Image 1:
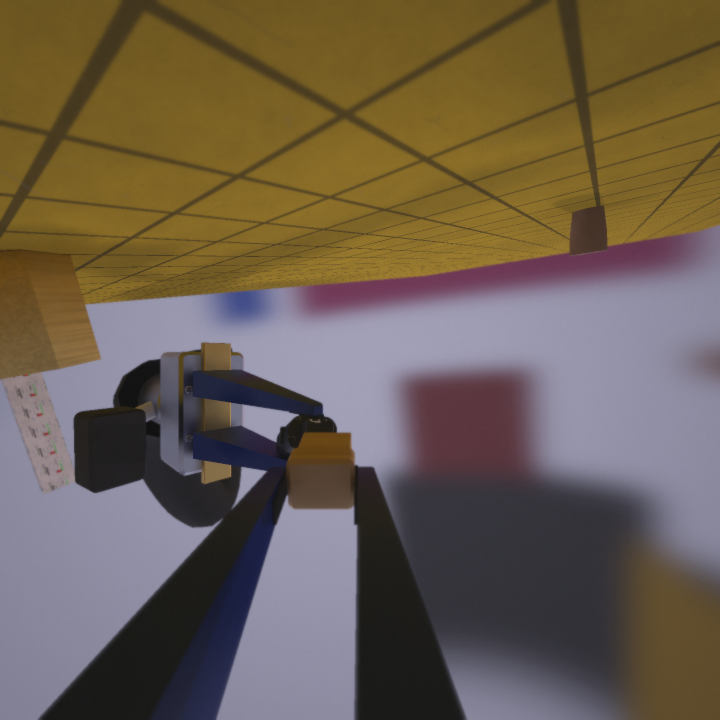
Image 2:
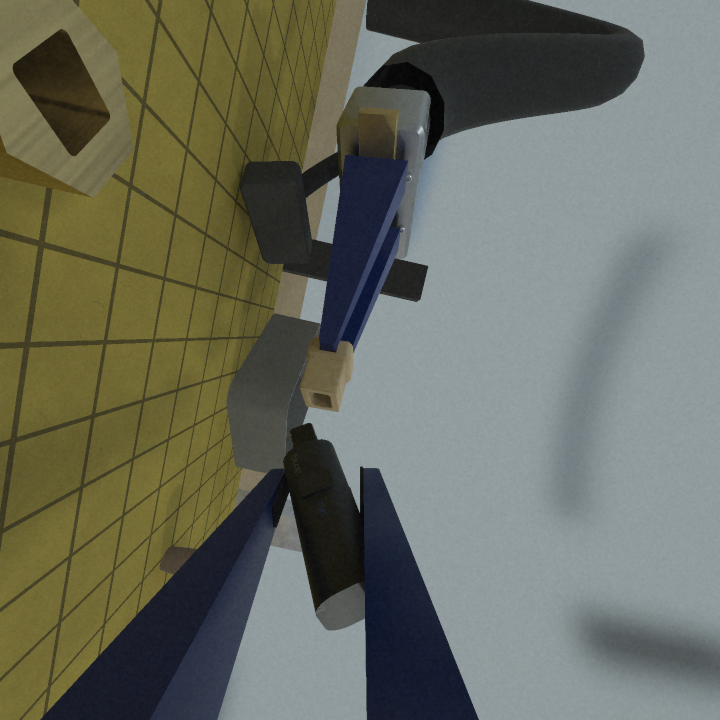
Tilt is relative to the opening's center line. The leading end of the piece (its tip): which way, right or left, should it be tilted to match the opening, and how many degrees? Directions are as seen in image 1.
Left, 13°
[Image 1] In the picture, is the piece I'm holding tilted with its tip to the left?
No
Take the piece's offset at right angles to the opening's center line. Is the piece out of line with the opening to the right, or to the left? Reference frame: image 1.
left
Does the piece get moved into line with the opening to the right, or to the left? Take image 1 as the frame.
right
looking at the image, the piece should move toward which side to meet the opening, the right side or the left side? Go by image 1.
the right side
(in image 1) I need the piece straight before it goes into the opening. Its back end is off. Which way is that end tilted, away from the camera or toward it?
Away from the camera.
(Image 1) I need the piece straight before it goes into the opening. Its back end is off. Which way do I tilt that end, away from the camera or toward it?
Toward the camera.
